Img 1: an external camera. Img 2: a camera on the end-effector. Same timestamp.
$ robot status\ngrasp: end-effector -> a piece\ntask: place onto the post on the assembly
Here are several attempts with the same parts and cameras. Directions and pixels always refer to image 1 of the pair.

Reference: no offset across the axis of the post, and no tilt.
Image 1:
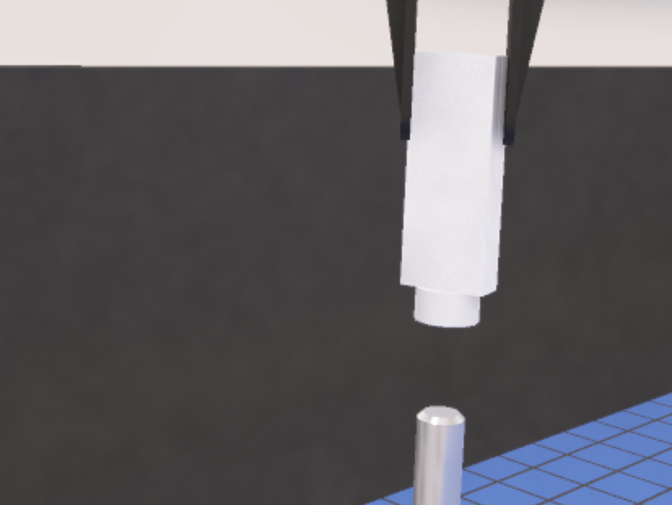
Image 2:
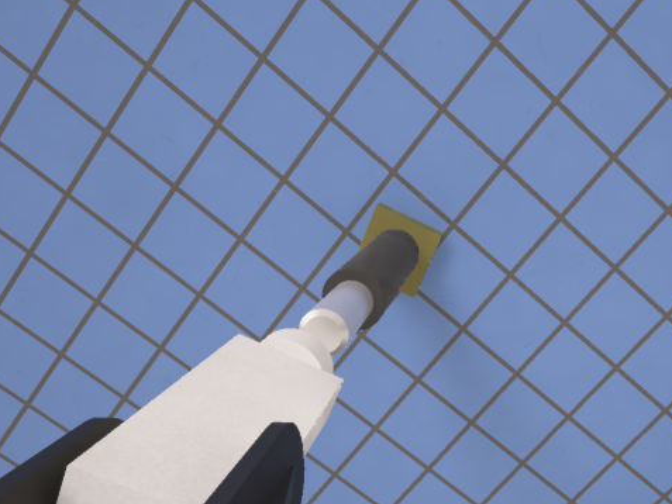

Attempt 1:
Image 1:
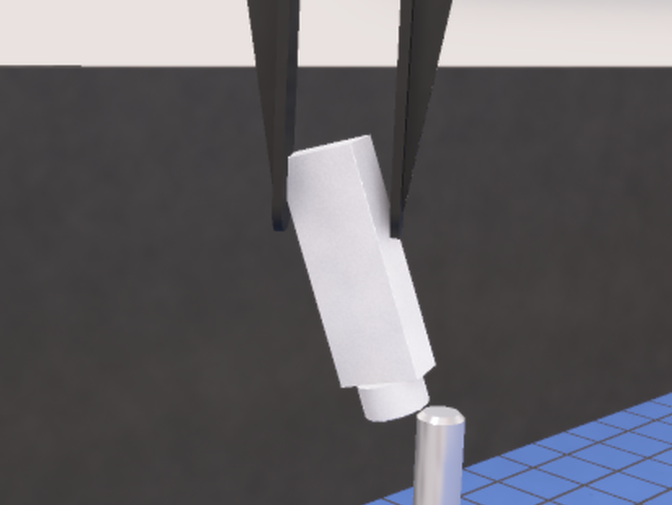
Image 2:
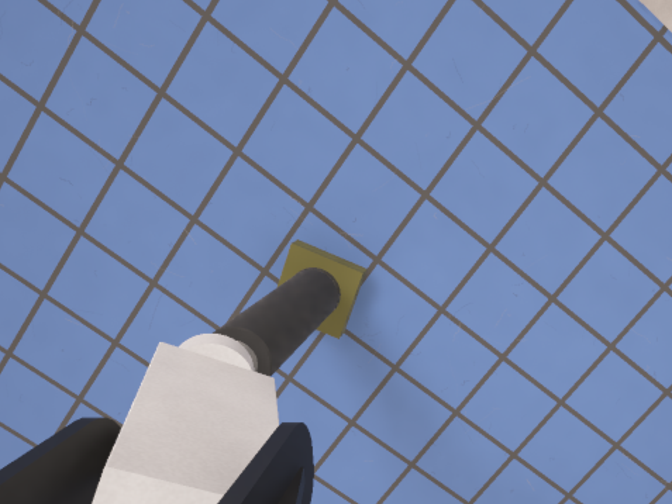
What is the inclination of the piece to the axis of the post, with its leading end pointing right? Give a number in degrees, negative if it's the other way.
19

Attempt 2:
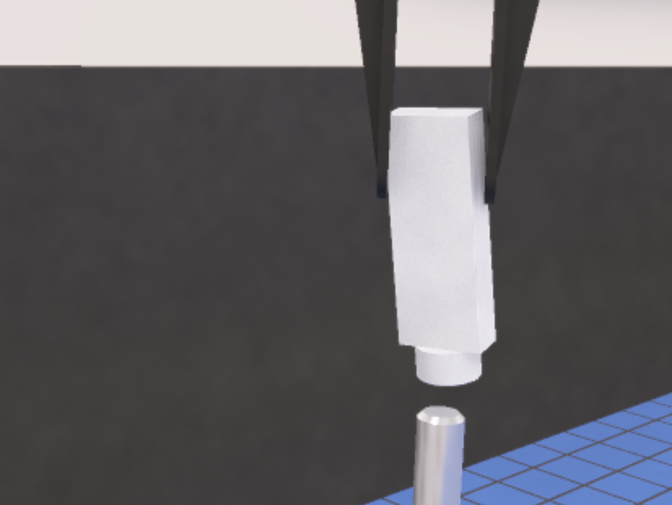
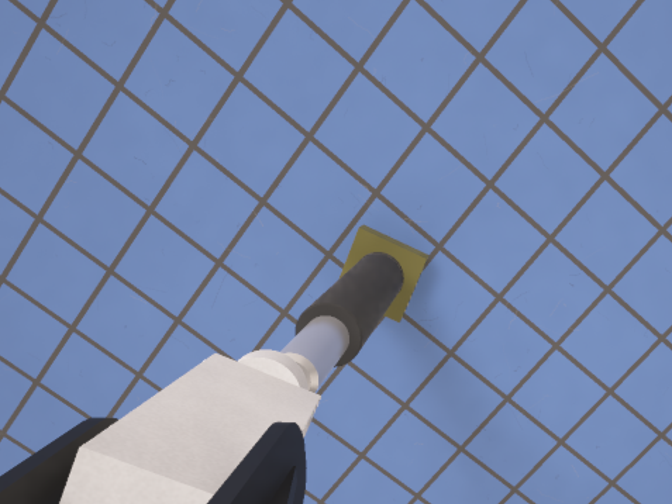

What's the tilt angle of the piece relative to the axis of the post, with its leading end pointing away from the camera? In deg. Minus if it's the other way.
6

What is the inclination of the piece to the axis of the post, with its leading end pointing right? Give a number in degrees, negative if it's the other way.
6
